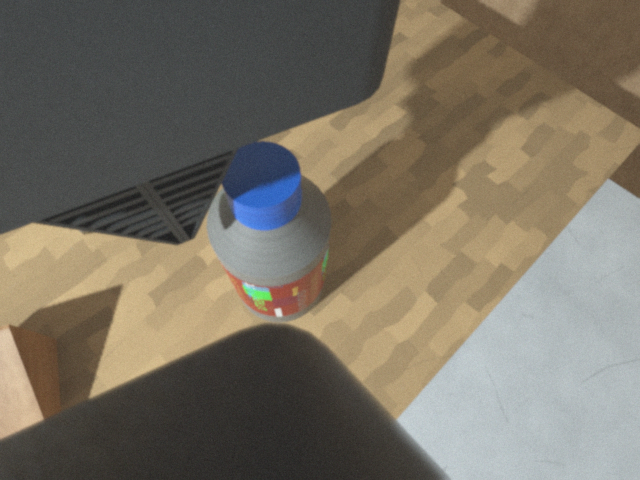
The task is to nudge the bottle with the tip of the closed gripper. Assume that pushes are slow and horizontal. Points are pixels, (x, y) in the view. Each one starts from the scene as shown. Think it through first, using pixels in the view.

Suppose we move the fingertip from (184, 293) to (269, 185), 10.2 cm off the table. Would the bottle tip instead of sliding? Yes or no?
Center of mass: (275, 248)
The push is 10.2 cm up, and the edge of the base is 2.7 cm past the center of mass.
Tipping takes table friction over about 0.3, and most tables have more.
Answer: Yes

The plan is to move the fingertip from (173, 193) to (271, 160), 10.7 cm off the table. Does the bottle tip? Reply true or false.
Center of mass: (275, 248)
The push is 10.7 cm up, and the edge of the base is 2.7 cm past the center of mass.
Tipping takes table friction over about 0.3, and most tables have more.
Answer: true
